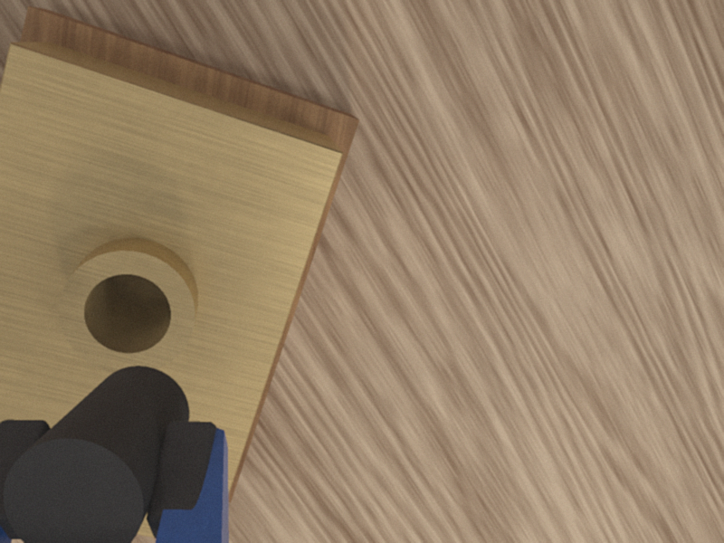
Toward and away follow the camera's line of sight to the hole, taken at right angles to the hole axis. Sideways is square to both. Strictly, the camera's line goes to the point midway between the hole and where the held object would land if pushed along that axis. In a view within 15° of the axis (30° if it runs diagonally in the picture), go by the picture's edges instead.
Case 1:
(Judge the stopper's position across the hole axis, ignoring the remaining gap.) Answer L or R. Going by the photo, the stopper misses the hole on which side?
R

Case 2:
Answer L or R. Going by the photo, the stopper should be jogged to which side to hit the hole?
L

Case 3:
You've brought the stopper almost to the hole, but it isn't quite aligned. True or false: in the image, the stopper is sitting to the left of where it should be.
False

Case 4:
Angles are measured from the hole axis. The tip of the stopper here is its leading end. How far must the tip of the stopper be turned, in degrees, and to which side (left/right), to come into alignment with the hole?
10 degrees, left
